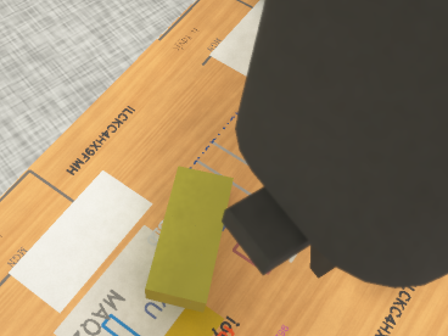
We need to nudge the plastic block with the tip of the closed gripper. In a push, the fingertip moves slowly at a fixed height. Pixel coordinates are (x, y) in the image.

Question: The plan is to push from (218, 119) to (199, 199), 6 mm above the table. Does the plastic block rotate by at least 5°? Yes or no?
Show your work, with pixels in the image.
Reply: In the image, it goes mostly down.
The center of mass is at (190, 236).
The push's line passes through the center of mass.
Pushing down, through the center of mass, slides it with almost no turn.
Answer: No
